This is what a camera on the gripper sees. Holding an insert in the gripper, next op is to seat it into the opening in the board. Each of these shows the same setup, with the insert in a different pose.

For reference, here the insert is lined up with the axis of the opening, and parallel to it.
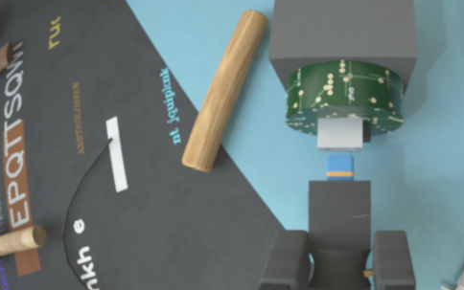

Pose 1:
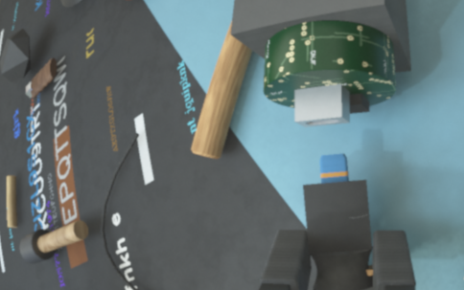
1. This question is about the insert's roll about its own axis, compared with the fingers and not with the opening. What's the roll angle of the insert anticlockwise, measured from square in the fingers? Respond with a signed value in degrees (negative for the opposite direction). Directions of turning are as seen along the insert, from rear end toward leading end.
0
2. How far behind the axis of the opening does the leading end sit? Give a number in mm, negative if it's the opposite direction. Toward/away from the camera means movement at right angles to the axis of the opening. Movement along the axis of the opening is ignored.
10.8
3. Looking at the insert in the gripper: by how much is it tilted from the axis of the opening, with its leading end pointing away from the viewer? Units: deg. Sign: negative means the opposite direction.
-5
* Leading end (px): [332, 154]

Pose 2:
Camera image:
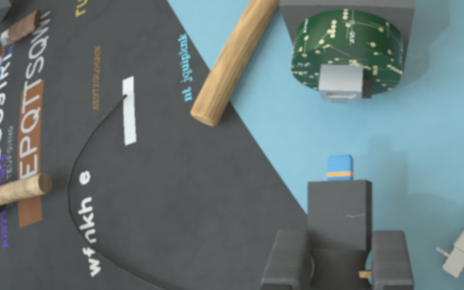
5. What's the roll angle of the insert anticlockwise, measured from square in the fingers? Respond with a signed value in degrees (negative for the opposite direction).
17
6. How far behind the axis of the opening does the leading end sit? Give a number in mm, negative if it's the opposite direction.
-0.3
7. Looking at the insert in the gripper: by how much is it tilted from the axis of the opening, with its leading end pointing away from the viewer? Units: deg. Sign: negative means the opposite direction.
-3
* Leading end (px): [340, 155]

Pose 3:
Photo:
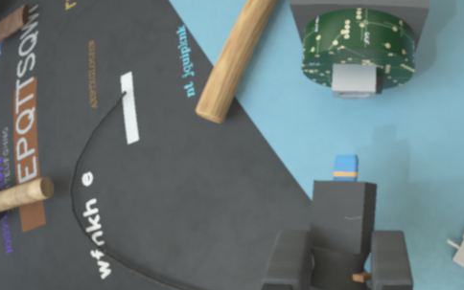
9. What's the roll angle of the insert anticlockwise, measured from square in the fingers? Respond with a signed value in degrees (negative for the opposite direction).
32
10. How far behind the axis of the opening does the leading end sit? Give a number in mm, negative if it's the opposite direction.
-2.5
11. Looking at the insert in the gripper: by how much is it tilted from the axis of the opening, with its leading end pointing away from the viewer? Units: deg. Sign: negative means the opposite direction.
-2
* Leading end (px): [346, 154]

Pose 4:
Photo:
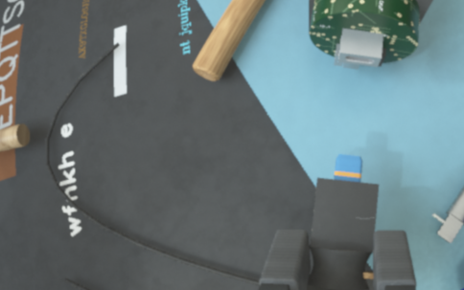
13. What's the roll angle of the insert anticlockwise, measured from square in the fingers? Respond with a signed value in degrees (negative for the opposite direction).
-7
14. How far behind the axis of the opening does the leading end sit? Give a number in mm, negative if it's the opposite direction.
-0.4
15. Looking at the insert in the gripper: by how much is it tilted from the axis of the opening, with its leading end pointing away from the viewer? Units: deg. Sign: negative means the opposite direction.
0
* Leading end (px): [349, 155]

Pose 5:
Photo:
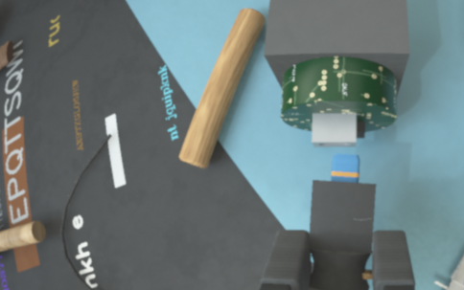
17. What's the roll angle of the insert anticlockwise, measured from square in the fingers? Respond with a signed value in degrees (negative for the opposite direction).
0
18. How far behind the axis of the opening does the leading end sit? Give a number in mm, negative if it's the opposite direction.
-5.4
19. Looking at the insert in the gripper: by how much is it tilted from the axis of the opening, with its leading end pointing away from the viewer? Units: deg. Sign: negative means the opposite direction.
-6
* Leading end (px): [346, 154]

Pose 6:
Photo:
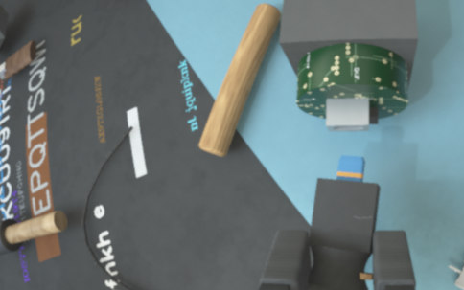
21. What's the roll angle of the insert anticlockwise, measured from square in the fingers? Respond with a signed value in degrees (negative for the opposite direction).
10
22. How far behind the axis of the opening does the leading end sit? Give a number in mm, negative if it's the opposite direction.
-4.1
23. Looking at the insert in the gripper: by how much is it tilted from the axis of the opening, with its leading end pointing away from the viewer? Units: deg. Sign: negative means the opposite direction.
1
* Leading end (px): [352, 156]

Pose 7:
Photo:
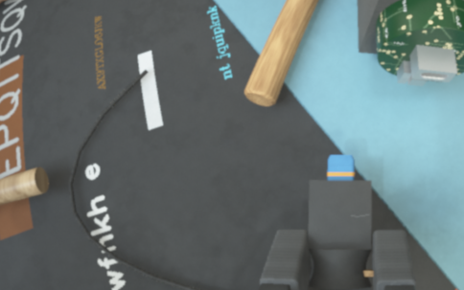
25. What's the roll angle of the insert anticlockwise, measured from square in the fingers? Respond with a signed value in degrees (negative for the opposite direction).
0
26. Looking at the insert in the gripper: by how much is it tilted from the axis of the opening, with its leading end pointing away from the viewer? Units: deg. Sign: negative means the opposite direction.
-2
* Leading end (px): [341, 155]
